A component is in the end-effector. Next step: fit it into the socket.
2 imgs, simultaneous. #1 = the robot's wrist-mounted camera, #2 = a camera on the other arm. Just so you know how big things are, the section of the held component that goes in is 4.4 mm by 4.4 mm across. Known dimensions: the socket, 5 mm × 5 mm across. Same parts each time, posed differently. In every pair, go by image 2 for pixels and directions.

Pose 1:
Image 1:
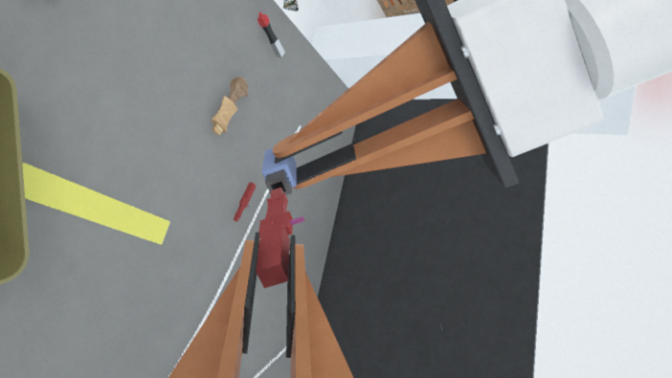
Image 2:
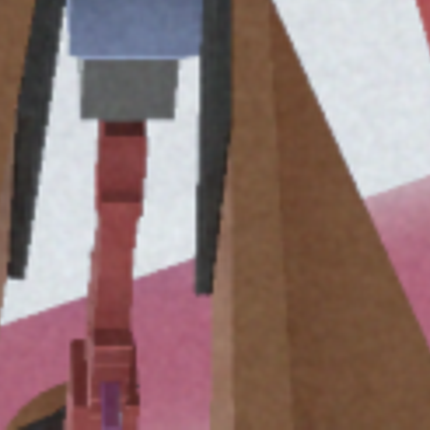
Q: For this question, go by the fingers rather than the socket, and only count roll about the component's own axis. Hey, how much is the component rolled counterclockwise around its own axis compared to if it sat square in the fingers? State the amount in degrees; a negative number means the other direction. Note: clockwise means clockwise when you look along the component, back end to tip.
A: 26
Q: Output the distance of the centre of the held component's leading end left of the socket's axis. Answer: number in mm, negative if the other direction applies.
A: -0.2
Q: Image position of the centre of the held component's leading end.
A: (123, 122)
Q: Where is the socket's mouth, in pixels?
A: (124, 89)

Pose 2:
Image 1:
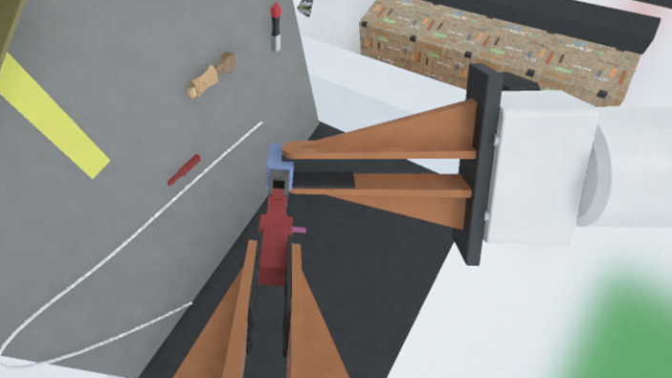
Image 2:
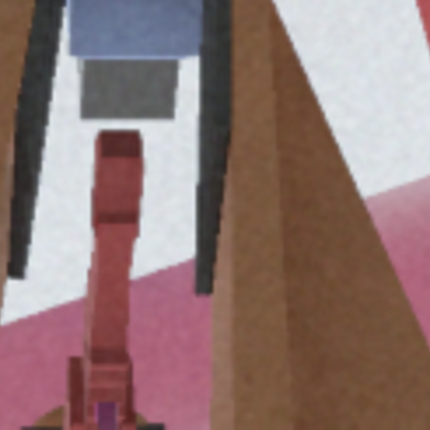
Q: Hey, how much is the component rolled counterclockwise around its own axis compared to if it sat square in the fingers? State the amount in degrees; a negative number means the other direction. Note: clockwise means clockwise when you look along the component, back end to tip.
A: 0
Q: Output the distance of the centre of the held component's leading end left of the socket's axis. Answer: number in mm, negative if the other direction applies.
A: 0.0
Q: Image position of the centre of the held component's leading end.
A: (120, 143)
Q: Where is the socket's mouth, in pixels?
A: (124, 89)

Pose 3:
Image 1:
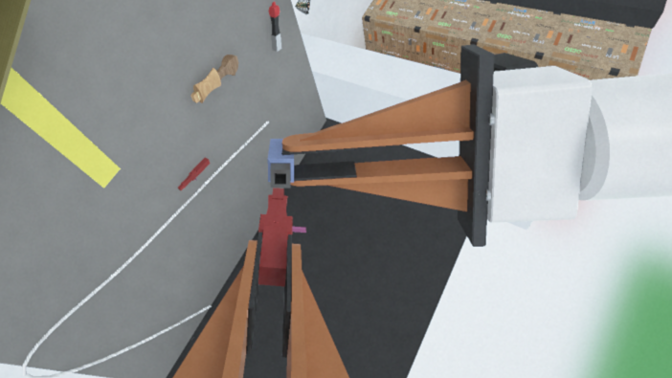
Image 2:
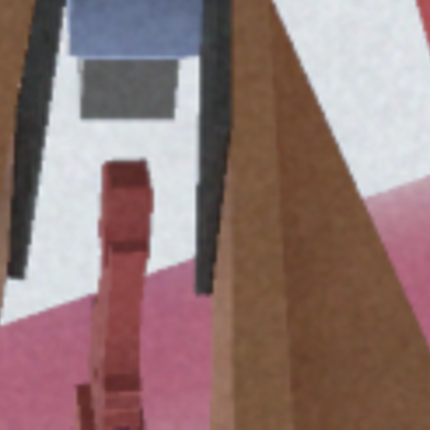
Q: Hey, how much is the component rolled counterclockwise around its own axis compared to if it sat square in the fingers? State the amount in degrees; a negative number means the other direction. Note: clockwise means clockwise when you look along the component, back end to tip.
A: 0
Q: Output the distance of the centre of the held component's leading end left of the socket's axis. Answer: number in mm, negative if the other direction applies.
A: -1.0
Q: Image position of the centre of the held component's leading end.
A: (128, 173)
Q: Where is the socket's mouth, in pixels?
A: (124, 89)

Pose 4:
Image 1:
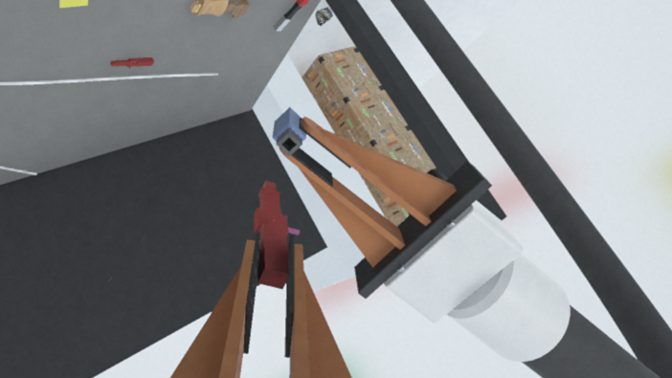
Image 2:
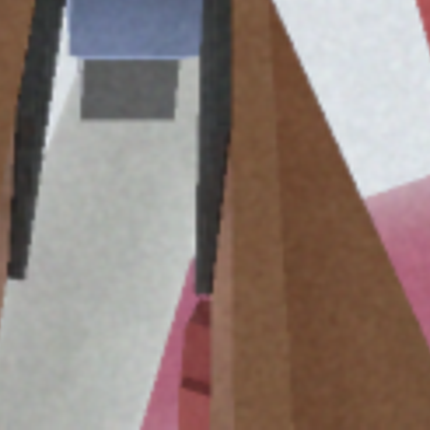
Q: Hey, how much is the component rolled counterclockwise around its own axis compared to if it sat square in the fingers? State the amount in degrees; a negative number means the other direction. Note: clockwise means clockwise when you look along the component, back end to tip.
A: -17
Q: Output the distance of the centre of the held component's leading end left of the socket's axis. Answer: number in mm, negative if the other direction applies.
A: -10.3
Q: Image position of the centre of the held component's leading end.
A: (212, 314)
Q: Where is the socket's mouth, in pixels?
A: (124, 89)
